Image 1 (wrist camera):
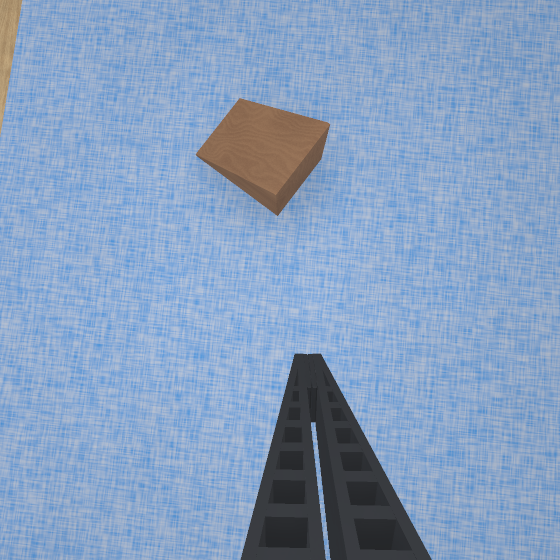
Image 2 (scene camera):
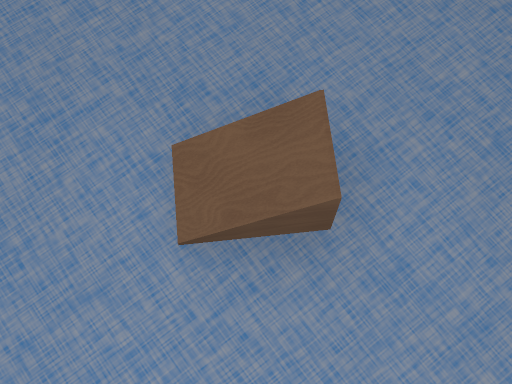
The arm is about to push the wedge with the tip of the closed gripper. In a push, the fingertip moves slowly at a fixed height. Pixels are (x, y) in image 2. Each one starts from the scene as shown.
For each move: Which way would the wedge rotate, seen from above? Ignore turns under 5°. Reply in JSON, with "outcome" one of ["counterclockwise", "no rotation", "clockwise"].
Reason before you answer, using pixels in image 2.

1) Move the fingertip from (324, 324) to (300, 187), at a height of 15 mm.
Center of mass: (271, 173)
Looking along the push, its line passes 13 mm right of the center of mass.
Pushing on the right turns it counterclockwise.
Answer: {"outcome": "counterclockwise"}

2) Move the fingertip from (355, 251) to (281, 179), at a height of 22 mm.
Center of mass: (271, 173)
The line of the push goes through the center of mass.
The fingertip meets that side 37° from head-on, so it slides along it, and the force ends up right of the center of mass.
That turns it counterclockwise.
Answer: {"outcome": "counterclockwise"}

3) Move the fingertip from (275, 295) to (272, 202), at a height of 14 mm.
Center of mass: (271, 173)
The line of the push goes through the center of mass.
That leaves almost no lever to turn it.
Answer: {"outcome": "no rotation"}
